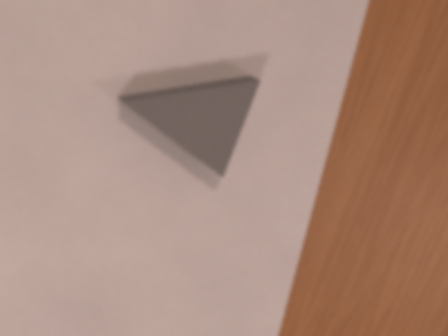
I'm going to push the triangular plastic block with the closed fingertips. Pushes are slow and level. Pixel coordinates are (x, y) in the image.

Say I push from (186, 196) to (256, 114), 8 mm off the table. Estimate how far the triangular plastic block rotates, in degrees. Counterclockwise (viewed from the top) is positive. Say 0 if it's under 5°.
59
